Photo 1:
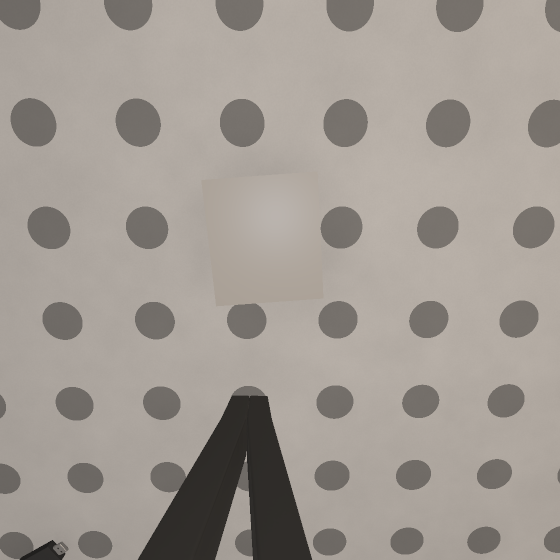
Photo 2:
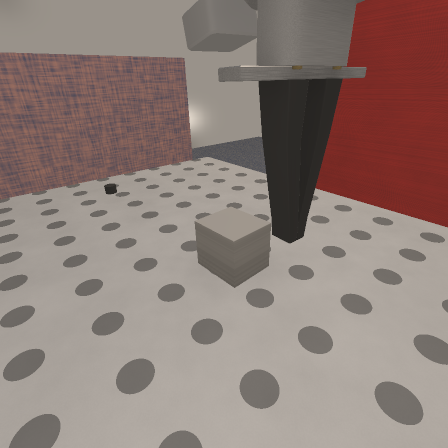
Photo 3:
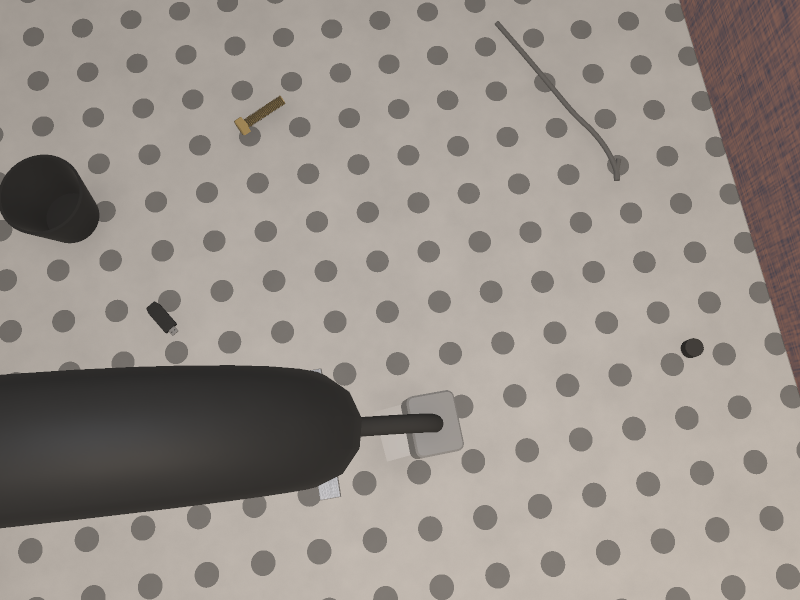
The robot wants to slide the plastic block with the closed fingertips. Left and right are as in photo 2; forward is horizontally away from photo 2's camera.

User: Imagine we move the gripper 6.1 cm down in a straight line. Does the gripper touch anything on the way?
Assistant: No.
